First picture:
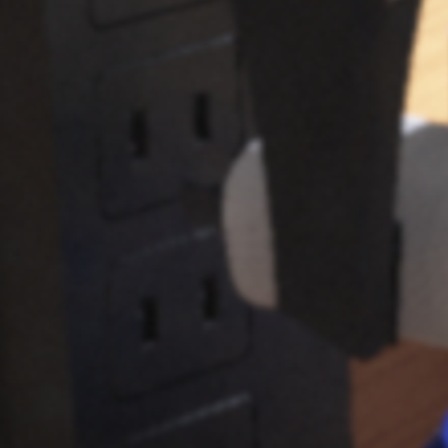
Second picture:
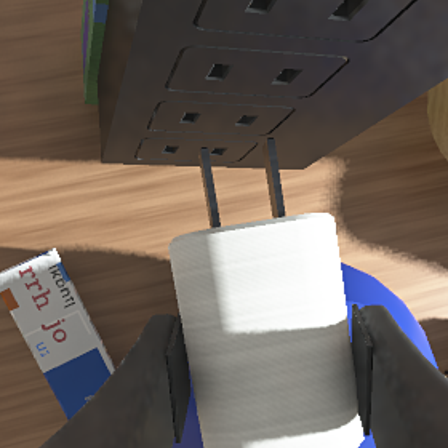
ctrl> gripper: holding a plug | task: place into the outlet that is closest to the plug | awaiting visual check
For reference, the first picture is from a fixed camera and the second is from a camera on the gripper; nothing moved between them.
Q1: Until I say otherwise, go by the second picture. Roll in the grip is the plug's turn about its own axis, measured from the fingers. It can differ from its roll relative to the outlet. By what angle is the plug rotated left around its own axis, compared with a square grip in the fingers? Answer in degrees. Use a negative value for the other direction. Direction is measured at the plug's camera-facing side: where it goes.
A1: -9

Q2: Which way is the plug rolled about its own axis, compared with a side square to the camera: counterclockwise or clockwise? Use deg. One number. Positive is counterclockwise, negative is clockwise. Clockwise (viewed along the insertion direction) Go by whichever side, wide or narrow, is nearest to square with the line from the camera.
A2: -8

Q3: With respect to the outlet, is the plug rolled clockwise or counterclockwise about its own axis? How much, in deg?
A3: 7 deg counterclockwise

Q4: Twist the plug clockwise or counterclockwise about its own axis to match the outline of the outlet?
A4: Clockwise

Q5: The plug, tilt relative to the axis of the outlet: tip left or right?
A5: Left

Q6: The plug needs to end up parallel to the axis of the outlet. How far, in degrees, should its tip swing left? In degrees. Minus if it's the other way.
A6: -8

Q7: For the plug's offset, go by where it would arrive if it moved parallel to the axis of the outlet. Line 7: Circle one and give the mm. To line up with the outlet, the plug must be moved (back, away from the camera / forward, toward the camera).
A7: Forward, toward the camera, 5.9 mm

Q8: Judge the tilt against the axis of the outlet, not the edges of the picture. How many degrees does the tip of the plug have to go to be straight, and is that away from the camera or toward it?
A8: 2°, away from the camera

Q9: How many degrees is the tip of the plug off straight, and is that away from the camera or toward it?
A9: 2°, toward the camera

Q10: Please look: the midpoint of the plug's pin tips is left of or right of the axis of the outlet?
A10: Left

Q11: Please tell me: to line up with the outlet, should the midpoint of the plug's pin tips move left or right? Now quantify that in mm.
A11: 3.6 mm right
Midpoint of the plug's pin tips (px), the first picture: x=210, y=185
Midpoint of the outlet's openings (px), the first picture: x=170, y=127
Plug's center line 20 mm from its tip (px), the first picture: x=314, y=206
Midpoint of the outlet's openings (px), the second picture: x=253, y=74
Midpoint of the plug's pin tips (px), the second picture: x=235, y=145
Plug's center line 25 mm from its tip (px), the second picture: x=256, y=277
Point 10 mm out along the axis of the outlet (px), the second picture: x=254, y=132
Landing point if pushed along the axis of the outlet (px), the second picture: x=234, y=85
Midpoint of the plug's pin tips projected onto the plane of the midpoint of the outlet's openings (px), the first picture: x=163, y=172

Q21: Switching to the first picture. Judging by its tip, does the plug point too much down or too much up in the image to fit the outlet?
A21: down

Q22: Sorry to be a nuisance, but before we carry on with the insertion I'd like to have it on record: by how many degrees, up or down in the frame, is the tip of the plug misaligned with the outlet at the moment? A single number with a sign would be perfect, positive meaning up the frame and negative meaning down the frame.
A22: -4°
